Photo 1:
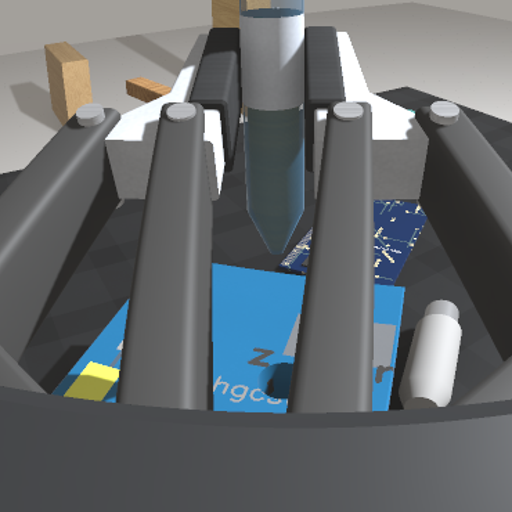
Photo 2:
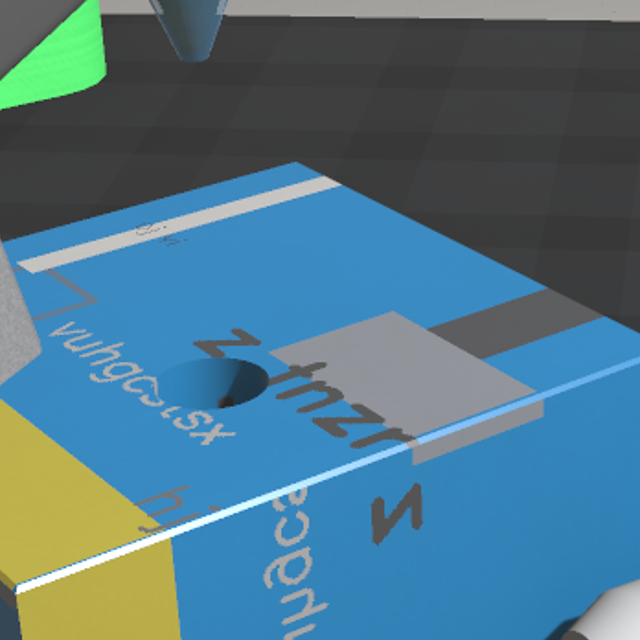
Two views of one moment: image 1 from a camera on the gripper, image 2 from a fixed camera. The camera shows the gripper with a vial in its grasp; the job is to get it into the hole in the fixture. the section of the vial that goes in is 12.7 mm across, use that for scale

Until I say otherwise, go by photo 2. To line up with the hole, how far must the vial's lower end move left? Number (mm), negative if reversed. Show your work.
Tip at (194, 57), hole at (211, 383)
Gap along the axis ≈ 39.9 mm
Pushed straight in, it lands at (220, 371)
Its miss has a component of 10.0 px right
Scale that way ≈ 8.25 px/mm
Offset = 10.0 / 8.25 = 1.2 mm
=> 1.2

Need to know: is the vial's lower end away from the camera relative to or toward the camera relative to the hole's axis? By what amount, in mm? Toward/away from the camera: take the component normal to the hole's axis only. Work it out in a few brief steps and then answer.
Photo 2: tip at (194, 57), hole at (211, 383)
Photo 1: tip at (276, 251), hole at (284, 380)
Let g be the gap along the axis, d the offset away from photo 2's camera, and s the offset to the right in photo 2
s ≈ 1.2 mm
In photo 2 it looks 37.0 mm out along the axis: 0.9 g + 0.44 d = 37.0
In photo 1 it looks -1.2 mm across the axis (right is positive): -0.72 d + 0.69 s = -1.2
Solving: g = 39.7 mm, d = 2.8 mm
=> away, 2.8 mm

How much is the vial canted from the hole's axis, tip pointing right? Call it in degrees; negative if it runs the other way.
0
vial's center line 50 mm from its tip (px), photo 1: (272, 36)
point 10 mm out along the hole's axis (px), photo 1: (283, 353)
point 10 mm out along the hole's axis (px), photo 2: (204, 308)
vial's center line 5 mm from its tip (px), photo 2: (190, 14)
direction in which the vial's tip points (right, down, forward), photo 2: [0.02, 0.88, 0.47]
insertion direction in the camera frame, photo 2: [0.02, 0.88, 0.47]
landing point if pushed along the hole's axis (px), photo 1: (279, 373)

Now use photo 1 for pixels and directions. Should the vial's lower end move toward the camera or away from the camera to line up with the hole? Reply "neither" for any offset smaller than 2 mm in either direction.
toward

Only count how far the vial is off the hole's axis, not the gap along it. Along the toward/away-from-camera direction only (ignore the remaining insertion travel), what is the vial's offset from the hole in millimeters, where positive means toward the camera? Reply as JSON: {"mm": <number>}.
{"mm": -2.9}
